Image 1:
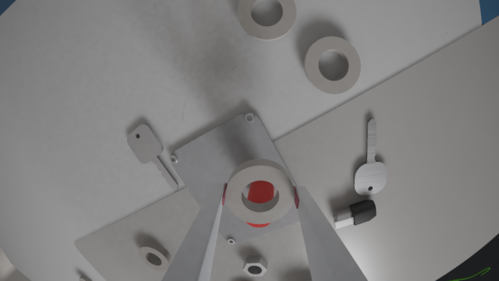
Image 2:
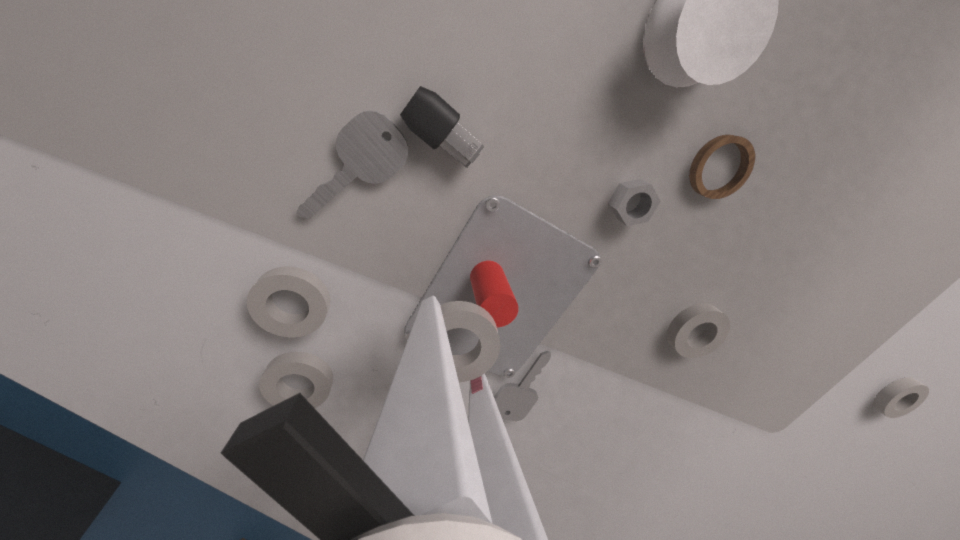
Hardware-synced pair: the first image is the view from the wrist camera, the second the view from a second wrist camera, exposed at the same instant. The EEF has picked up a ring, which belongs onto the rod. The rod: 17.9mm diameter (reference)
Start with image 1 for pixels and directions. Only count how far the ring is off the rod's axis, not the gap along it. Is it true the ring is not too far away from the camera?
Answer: Yes
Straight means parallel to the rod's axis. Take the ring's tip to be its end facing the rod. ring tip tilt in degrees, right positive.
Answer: -6
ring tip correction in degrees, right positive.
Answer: 6
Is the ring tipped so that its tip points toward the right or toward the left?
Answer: Its tip points toward the left.
